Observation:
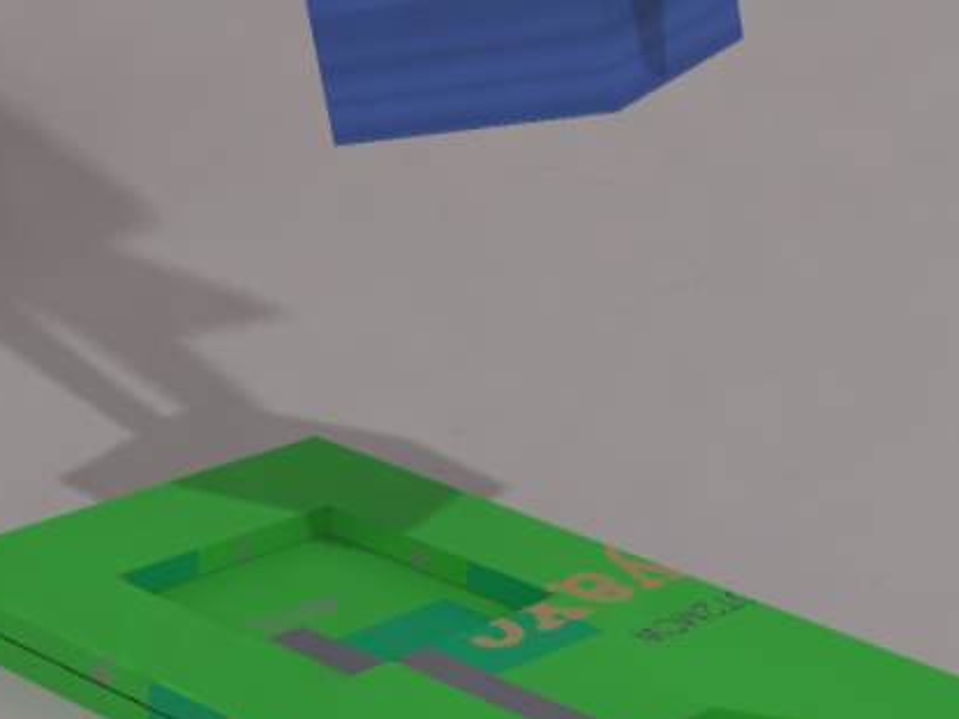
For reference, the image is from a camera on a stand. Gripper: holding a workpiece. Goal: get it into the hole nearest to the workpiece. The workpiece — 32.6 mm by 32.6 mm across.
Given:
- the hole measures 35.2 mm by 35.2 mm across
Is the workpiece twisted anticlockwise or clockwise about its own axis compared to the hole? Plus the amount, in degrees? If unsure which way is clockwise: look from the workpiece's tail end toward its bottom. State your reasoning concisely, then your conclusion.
Across its bottom, its midline runs from (406, 109) to (683, 73)
Matched to the hole, that would run from (427, 100) to (663, 83)
So it's rolled about 14° anticlockwise
=> 14° anticlockwise
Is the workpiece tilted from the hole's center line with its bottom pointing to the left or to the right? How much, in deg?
15° right
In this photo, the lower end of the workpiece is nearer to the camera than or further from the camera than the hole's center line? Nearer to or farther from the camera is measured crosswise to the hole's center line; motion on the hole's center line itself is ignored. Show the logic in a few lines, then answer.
Bottom at (540, 92), hole at (336, 586)
Gap along the axis ≈ 54.7 mm
Pushed straight in, it lands at (496, 568)
Its miss has a component of 29.8 px further from the camera
Scale that way ≈ 3.4 px/mm
Offset = 29.8 / 3.4 = 8.8 mm
=> further
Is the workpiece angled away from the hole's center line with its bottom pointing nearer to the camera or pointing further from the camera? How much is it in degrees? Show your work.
If it were straight, the workpiece would be seen about 77° from end-on
It's seen about 81° from end-on
Its tail end leans 81 - 77 = 4° further from the camera, so its bottom points nearer to the camera
=> 4° nearer
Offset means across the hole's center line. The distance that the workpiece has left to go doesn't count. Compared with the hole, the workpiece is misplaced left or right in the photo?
Right
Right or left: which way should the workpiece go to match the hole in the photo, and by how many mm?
Left, 17.8 mm
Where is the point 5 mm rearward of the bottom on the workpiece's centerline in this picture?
(532, 45)
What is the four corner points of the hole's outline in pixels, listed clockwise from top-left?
(114, 576), (329, 504), (559, 595), (343, 679)
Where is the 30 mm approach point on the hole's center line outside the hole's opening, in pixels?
(353, 329)
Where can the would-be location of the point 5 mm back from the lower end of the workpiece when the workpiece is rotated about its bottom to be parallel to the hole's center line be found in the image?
(545, 45)
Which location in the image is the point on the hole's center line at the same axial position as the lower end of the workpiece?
(369, 102)
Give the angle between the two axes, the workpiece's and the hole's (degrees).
16
